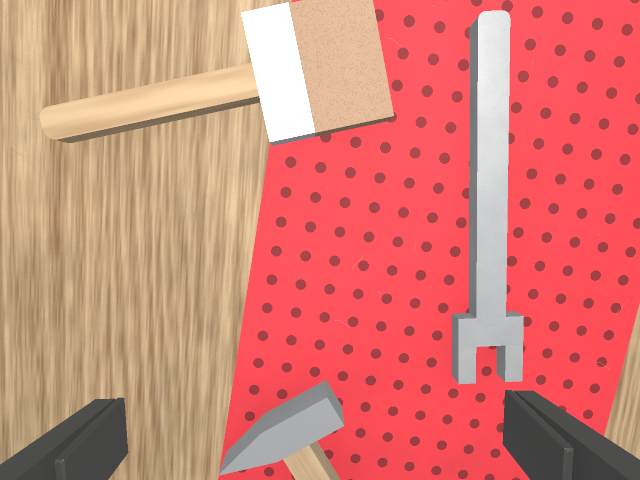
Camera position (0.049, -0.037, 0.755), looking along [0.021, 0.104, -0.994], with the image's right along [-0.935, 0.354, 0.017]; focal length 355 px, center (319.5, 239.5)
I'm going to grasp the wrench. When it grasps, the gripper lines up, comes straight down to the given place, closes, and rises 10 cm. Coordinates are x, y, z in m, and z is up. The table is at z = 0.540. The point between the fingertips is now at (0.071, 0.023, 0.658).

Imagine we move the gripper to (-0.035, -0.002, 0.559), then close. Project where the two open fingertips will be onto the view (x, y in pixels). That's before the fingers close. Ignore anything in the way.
(379, 208) and (575, 206)

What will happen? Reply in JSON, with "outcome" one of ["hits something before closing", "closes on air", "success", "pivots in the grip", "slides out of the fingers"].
{"outcome": "closes on air"}

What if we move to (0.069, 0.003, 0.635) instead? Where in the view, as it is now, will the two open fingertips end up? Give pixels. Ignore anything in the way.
(143, 333) and (457, 328)

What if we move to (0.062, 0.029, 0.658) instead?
(165, 432) and (539, 424)
